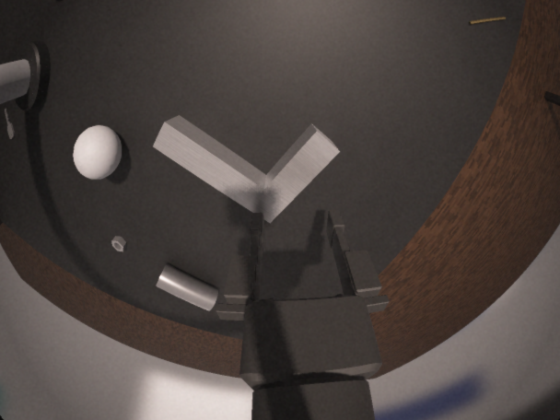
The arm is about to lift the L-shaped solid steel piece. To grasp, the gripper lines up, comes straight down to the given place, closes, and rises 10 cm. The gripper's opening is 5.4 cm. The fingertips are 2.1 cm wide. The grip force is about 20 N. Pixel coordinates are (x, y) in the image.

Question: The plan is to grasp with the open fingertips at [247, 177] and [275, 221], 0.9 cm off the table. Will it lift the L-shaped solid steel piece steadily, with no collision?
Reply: No
